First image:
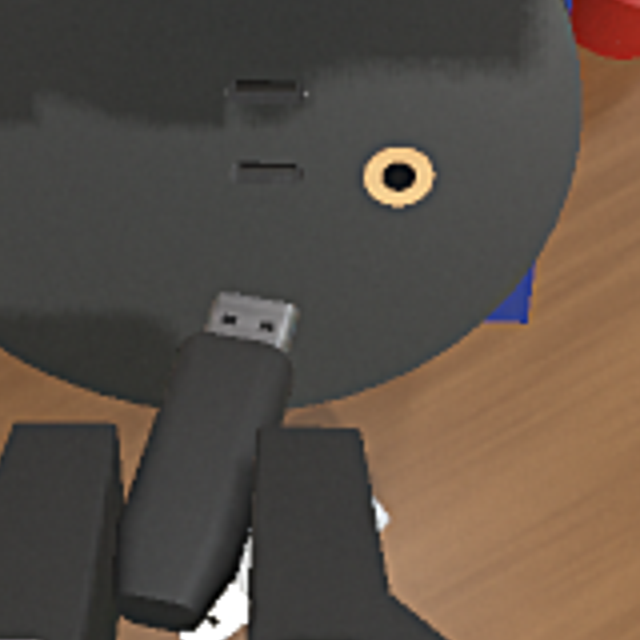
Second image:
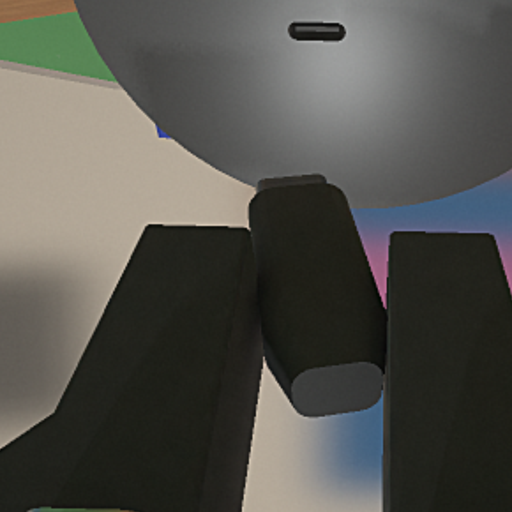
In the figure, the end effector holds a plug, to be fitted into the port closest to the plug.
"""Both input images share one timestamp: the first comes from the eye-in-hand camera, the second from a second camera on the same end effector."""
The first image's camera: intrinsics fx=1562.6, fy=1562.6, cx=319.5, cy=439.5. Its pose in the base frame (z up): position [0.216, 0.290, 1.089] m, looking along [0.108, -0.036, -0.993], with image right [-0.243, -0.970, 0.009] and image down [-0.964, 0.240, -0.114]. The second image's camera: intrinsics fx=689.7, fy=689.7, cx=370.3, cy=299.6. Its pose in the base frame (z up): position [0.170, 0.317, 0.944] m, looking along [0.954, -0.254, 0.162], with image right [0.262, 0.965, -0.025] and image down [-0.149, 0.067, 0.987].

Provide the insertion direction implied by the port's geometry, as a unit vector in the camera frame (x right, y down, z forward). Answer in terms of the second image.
[0.02, -0.76, 0.65]
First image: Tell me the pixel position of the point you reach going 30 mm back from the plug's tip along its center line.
(170, 574)
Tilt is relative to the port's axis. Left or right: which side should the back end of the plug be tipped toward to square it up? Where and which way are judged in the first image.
Right
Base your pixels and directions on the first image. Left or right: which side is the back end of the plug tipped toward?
Left
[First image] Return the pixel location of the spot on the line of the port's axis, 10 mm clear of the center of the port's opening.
(262, 141)
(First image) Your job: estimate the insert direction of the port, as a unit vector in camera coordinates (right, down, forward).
[0.01, -0.68, 0.73]
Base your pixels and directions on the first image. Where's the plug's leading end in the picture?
(257, 304)
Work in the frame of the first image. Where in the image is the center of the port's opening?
(265, 92)
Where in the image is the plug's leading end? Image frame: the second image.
(291, 185)
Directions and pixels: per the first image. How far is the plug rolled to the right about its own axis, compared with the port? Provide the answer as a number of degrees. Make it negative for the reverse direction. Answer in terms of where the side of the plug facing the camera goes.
0.1
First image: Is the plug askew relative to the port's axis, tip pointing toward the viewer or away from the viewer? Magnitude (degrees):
Toward, 12.8 degrees
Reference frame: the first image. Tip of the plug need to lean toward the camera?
No
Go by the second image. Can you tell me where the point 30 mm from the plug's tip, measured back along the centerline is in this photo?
(330, 357)
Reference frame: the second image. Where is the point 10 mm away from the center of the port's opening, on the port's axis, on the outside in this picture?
(312, 67)
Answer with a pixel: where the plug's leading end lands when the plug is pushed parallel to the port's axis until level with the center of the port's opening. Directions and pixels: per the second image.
(313, 25)
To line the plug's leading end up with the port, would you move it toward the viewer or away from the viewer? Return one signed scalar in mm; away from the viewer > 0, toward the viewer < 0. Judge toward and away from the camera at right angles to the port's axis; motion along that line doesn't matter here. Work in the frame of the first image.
-1
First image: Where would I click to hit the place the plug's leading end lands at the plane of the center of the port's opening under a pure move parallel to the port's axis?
(269, 100)
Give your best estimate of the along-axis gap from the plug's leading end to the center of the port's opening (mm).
37 mm
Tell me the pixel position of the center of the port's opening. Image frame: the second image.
(316, 31)
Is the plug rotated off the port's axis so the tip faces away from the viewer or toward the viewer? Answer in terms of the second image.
Away
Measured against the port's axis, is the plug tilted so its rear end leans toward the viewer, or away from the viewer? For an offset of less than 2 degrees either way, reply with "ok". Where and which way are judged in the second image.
Toward
